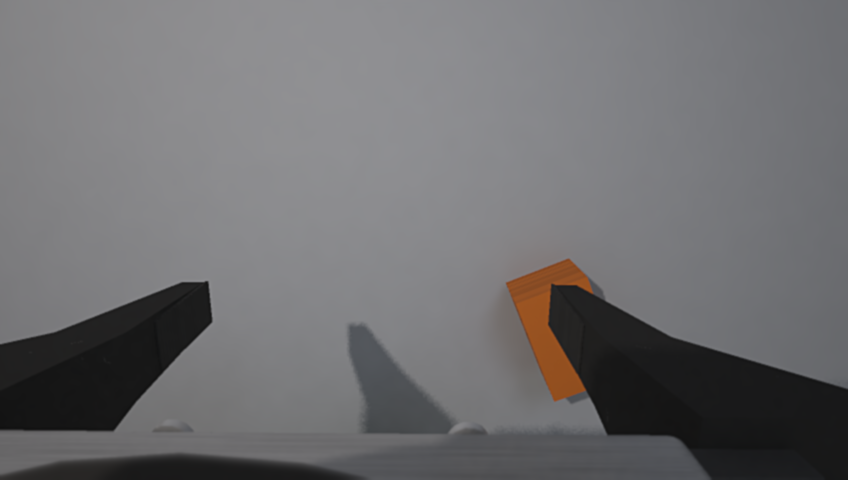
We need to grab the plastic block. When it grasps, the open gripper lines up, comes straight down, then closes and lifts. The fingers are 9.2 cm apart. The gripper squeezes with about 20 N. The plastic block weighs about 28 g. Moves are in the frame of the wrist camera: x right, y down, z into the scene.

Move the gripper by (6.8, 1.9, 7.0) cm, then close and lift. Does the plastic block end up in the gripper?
Yes

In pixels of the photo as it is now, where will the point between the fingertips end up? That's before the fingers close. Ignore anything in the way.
(560, 326)
